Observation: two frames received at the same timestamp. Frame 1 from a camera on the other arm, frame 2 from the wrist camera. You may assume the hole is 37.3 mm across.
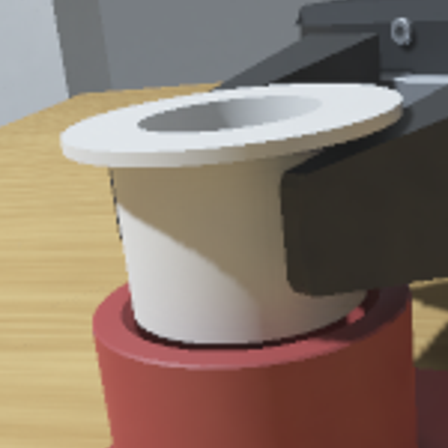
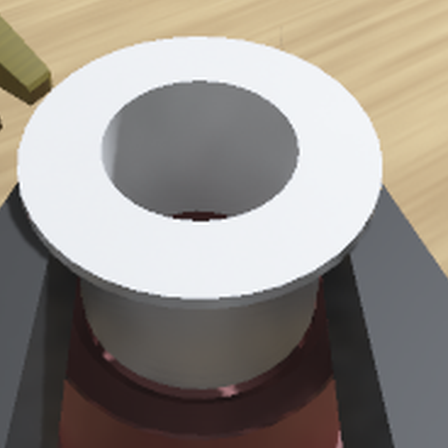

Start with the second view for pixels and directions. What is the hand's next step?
It's lined up and straight, so push it straight in.
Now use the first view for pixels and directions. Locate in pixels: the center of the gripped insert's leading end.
(249, 295)
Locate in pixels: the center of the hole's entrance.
(249, 296)
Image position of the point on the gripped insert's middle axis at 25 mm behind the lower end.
(232, 140)
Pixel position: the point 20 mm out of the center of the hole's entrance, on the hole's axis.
(235, 174)
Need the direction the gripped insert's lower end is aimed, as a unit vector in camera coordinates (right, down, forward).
[0.12, 0.93, 0.35]
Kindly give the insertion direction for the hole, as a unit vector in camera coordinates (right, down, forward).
[0.12, 0.93, 0.35]
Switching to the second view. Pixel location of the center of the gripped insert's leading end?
(199, 278)
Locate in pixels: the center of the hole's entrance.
(199, 278)
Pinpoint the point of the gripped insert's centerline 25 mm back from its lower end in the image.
(199, 165)
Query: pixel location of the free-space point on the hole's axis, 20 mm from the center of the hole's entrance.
(199, 190)
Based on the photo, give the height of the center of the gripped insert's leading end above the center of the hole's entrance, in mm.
0 mm
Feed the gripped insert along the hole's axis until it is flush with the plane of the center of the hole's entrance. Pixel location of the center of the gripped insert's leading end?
(199, 278)
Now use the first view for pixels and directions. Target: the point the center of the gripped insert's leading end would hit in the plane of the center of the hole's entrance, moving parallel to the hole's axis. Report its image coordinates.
(249, 296)
